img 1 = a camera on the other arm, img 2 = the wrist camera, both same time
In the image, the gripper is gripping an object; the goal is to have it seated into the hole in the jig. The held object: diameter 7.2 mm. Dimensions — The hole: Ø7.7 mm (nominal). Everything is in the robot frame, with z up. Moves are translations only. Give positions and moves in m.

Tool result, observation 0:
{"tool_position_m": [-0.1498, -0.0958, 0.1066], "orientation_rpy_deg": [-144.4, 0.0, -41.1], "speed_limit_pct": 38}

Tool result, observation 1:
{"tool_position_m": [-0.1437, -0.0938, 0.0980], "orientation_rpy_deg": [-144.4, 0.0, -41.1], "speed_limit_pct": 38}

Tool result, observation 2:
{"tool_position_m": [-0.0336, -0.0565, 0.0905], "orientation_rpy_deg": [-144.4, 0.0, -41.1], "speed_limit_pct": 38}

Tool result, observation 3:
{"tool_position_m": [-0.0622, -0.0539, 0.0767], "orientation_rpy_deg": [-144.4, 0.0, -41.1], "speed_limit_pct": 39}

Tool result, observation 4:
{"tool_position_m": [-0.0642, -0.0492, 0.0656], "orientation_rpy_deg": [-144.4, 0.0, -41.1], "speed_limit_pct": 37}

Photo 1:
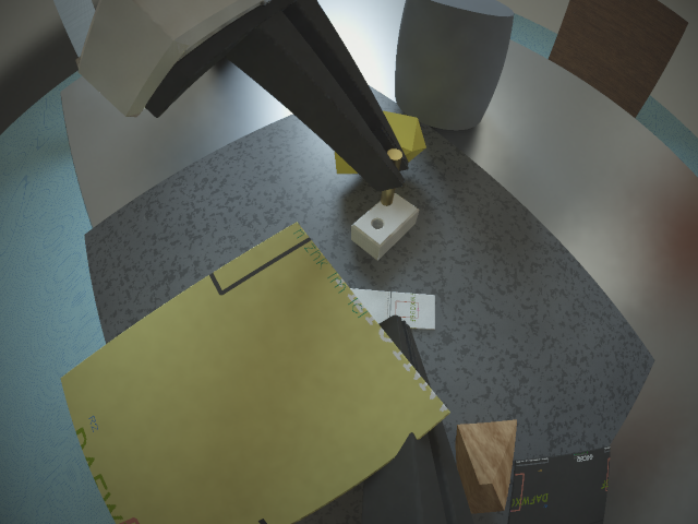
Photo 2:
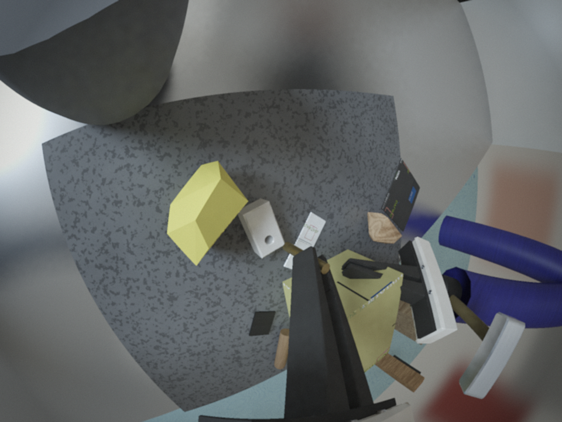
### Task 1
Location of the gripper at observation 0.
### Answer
[-0.1498, -0.0958, 0.1066]
